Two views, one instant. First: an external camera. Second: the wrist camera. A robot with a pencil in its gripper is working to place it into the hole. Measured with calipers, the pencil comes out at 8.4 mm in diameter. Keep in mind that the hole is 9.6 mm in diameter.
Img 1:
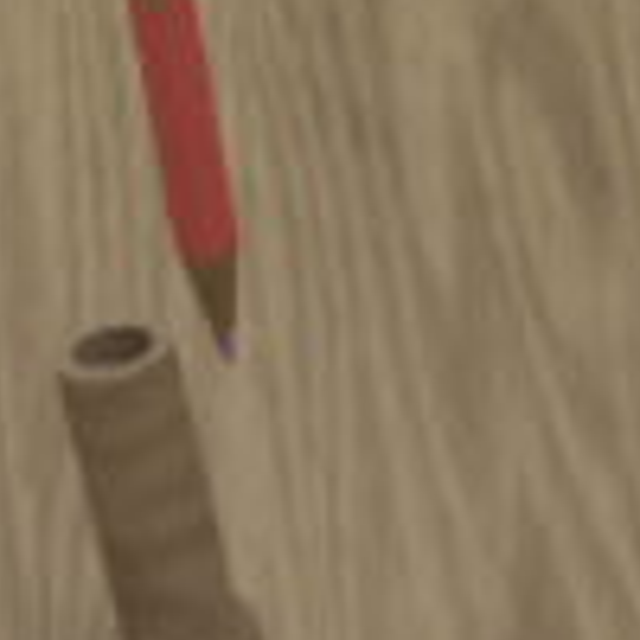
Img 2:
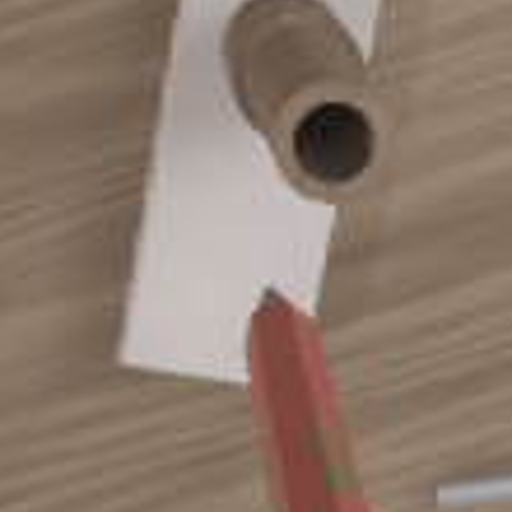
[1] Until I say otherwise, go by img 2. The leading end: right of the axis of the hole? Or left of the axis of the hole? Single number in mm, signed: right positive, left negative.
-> -13.2

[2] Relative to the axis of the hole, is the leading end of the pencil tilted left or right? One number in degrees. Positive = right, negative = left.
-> 1

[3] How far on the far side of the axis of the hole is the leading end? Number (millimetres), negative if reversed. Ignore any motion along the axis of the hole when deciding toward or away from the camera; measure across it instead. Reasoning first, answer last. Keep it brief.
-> Img 2: leading end at (269, 288), hole at (333, 143)
Img 1: leading end at (229, 362), hole at (112, 347)
Let g be the gap along the axis, d the offset away from img 2's camera, and s the offset to the right in img 2
s ≈ -13.2 mm
In img 2 it looks 11.2 mm out along the axis: 0.24 g + 0.96 d + 0.13 s = 11.2
In img 1 it looks -4.7 mm out along the axis: 0.87 g - 0.01 d + 0.49 s = -4.7
Solving: g = 2.2 mm, d = 12.9 mm
Final answer: 12.9

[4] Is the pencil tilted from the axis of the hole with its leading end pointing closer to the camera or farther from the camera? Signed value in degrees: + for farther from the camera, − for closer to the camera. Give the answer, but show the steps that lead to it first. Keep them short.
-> If it were straight, the pencil would be seen about 17° from end-on
It's seen about 19° from end-on
Its tail end leans 19 - 17 = 2° farther from the camera, so its leading end points closer to the camera
Final answer: -2
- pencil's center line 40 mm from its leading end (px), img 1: (170, 51)
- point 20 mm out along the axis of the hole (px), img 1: (75, 196)
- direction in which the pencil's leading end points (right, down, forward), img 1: [0.09, 0.81, 0.58]
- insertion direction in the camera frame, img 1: [0.13, 0.81, 0.57]
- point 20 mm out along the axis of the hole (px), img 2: (355, 183)
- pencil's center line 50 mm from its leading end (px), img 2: (309, 465)
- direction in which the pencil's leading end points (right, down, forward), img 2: [-0.16, -0.42, 0.90]
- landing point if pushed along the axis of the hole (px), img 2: (267, 283)
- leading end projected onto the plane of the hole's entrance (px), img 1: (233, 378)

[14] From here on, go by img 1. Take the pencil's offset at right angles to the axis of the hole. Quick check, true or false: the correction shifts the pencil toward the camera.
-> False

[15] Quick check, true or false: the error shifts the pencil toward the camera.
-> True

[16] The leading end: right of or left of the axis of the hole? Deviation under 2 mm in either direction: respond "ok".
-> right

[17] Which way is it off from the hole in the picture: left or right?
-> Right
